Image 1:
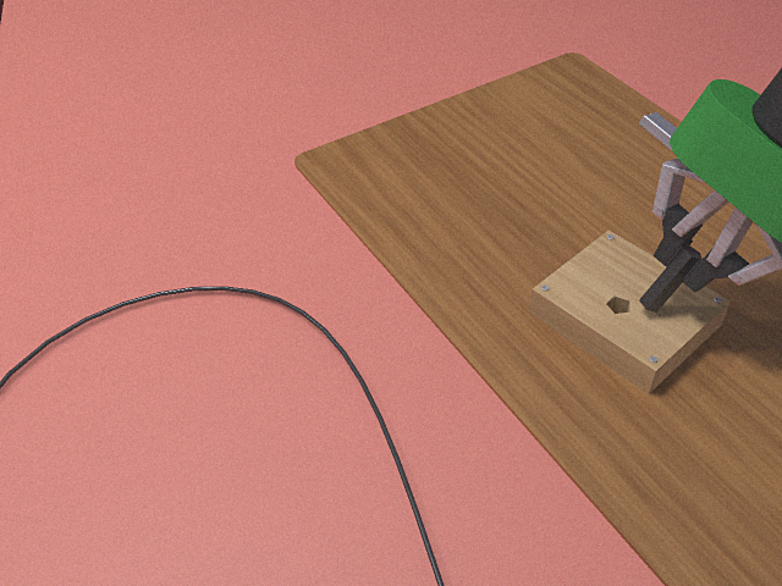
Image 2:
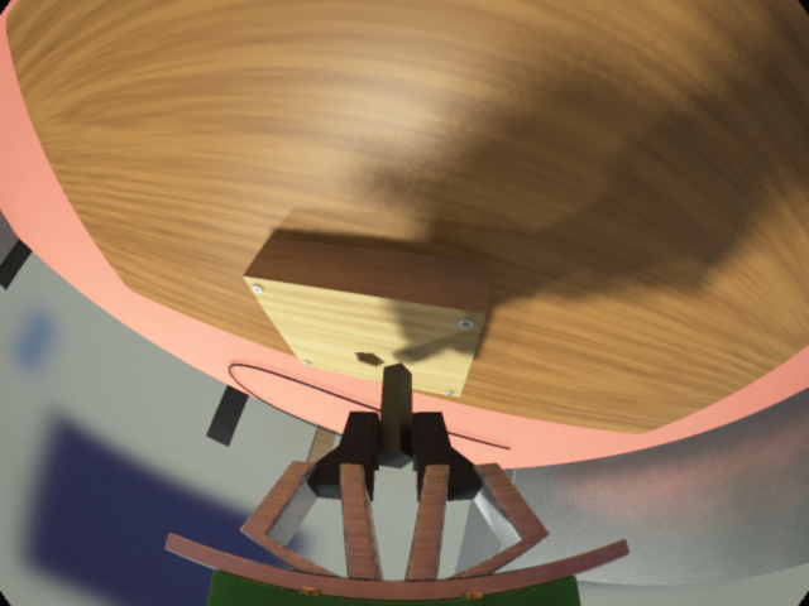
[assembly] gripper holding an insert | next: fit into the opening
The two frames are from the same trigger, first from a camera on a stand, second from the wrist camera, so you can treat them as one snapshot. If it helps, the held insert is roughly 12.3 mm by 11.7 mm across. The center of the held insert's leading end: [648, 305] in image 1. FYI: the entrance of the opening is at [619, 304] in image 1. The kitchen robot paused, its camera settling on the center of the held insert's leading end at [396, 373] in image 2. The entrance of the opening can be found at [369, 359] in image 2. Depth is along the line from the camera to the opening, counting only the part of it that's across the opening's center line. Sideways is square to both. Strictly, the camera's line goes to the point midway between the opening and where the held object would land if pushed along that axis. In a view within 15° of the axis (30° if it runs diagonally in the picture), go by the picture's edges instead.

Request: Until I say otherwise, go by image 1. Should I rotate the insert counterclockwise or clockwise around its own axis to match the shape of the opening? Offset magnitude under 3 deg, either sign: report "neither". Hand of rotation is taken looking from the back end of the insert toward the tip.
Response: neither

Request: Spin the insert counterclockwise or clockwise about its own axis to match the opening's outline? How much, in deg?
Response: 0.0 deg

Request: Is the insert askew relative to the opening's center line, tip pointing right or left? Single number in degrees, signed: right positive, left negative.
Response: -21.9

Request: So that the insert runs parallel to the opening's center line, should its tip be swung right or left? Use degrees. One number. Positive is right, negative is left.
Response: 21.9

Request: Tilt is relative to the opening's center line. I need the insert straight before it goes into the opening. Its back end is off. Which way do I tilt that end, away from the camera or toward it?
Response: Toward the camera.

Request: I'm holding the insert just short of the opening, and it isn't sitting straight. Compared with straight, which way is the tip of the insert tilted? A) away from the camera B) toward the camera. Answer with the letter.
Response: B
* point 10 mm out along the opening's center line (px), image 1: [622, 293]
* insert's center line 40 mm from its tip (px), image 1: [690, 255]
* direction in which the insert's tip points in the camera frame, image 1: [-0.42, 0.70, 0.57]
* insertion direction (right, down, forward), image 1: [0.02, 0.69, 0.72]
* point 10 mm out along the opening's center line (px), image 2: [363, 379]
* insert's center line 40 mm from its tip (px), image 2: [394, 454]
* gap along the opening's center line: 6 mm
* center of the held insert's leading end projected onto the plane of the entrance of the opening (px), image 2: [400, 360]
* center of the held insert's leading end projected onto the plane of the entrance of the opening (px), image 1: [646, 312]
